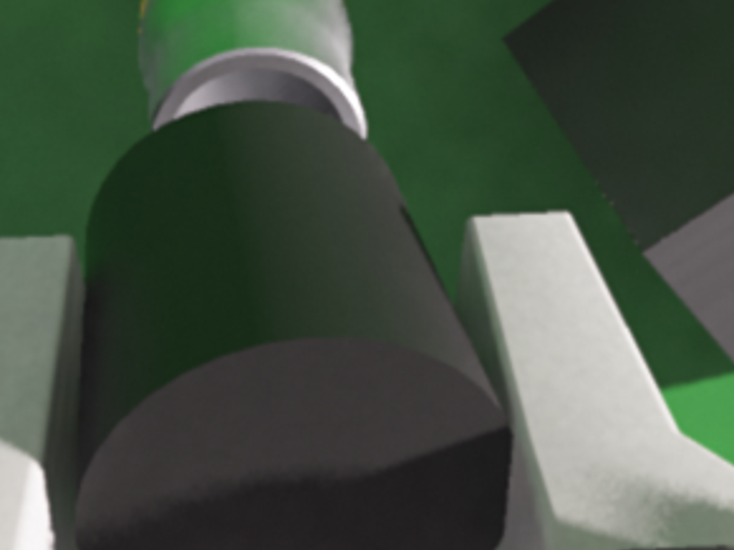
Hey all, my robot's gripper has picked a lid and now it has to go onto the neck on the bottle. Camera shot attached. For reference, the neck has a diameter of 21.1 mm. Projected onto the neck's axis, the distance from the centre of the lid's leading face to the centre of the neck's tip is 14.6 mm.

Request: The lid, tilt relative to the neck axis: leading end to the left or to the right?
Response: Left
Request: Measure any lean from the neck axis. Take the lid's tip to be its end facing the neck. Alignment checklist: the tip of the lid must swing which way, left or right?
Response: right
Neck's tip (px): (257,150)
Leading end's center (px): (246,240)
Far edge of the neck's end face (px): (265,237)
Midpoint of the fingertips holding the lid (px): (273,315)
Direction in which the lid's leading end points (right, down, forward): [-0.12, -0.46, 0.88]
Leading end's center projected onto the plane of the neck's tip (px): (238,152)
